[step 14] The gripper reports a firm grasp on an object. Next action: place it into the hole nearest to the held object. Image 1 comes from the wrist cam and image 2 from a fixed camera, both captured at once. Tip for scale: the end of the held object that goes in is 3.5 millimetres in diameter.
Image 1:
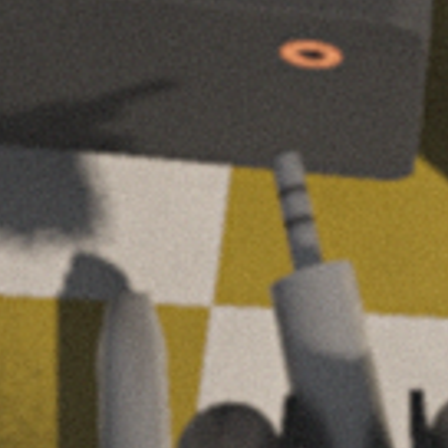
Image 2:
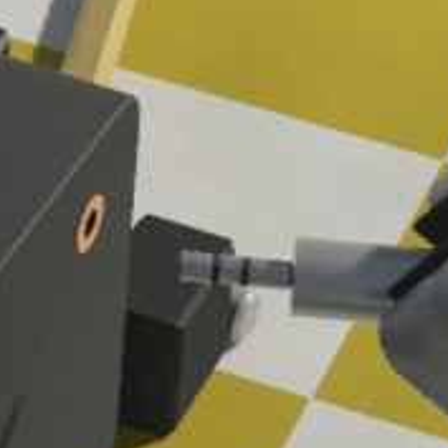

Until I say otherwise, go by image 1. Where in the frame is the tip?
(284, 153)
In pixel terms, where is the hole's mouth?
(311, 54)
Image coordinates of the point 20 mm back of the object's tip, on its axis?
(323, 334)
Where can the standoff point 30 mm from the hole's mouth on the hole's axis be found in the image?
(274, 319)
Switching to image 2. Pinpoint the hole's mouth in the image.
(90, 223)
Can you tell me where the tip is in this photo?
(176, 265)
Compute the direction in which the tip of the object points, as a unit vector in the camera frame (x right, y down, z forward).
[-0.99, -0.09, 0.05]
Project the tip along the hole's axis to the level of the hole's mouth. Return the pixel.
(84, 234)
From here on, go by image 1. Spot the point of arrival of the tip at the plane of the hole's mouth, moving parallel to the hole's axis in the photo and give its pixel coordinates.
(298, 55)
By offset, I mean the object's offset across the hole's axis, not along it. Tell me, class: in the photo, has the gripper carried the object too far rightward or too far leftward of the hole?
It has carried it too far leftward.
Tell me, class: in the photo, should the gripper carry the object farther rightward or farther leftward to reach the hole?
It should carry it farther rightward.
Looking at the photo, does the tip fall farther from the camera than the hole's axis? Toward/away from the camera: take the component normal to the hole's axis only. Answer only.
yes
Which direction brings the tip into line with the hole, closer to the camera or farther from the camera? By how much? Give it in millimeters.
0.7 mm closer
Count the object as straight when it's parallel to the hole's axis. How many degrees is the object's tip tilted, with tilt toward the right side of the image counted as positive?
-21°
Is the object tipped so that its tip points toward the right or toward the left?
Its tip points toward the left.
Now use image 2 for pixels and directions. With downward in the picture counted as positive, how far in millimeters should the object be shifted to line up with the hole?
-1.5 mm
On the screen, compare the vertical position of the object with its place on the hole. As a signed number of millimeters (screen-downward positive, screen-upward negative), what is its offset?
+1.5 mm
